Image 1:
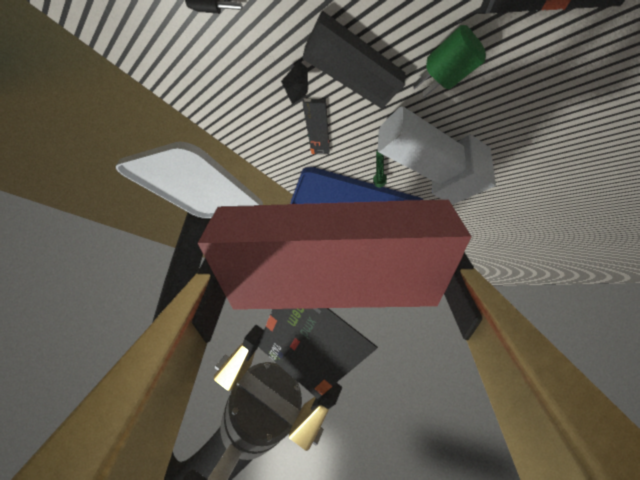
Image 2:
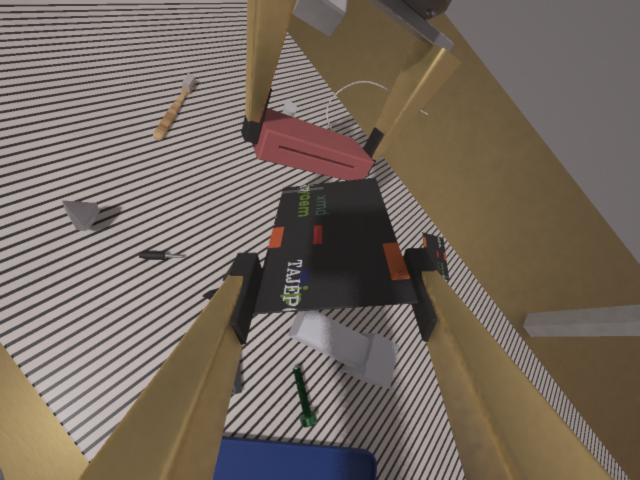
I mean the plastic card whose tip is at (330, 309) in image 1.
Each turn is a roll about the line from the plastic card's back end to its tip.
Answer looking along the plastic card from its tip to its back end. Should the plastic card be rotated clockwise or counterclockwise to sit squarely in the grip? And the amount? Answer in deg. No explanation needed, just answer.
counterclockwise, 5°

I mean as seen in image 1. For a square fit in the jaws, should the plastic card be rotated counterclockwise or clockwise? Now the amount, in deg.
counterclockwise, 5°

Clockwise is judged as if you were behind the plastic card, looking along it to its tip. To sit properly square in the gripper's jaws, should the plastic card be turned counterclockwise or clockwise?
clockwise

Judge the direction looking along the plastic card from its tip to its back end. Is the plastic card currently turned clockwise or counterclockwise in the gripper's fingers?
clockwise
